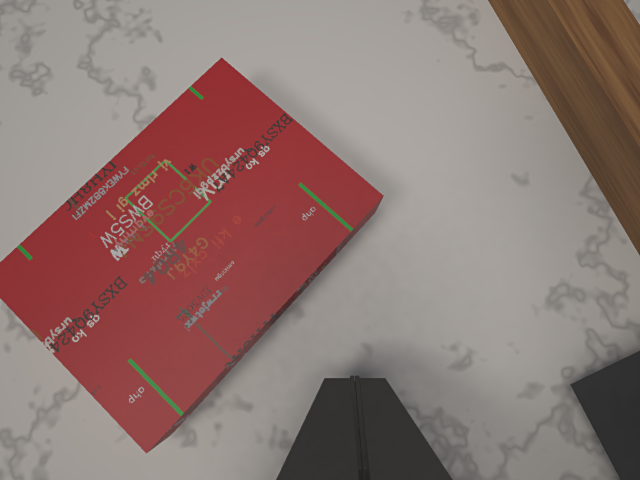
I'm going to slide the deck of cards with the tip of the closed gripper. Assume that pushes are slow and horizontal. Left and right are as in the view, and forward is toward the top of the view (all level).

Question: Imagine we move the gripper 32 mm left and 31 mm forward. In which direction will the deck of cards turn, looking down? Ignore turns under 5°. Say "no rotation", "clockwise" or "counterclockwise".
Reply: no rotation
